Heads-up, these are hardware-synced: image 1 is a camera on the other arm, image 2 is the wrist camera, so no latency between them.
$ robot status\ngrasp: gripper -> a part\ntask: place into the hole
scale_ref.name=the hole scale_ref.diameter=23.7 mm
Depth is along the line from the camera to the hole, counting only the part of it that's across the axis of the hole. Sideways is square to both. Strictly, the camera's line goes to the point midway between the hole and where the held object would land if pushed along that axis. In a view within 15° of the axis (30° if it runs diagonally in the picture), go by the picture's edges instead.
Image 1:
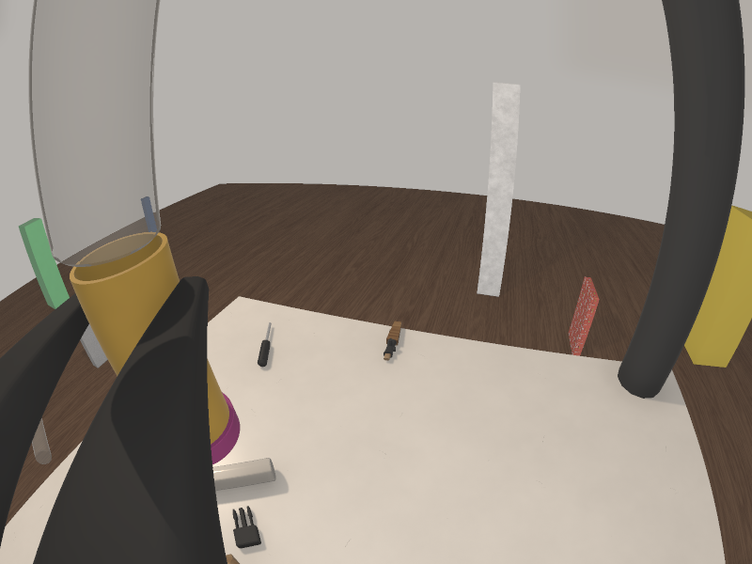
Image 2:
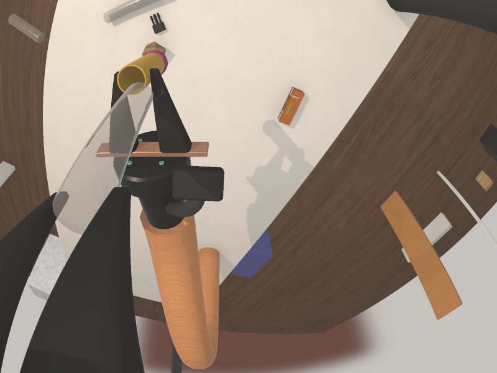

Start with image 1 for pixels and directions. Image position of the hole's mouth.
(117, 255)
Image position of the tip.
(106, 240)
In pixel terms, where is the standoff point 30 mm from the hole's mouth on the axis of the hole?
(86, 127)
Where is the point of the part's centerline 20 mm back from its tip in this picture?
(92, 135)
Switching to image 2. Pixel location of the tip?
(139, 95)
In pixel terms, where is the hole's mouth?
(131, 80)
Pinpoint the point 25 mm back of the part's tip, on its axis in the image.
(132, 107)
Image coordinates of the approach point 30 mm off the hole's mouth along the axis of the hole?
(115, 92)
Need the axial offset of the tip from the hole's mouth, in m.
0.008
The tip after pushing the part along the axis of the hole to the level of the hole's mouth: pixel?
(142, 92)
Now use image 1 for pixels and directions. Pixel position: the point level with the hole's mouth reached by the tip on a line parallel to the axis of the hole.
(119, 278)
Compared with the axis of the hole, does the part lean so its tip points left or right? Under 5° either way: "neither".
Left
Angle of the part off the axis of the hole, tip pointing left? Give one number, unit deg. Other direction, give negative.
6
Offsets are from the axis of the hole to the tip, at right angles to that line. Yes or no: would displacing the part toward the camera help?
No
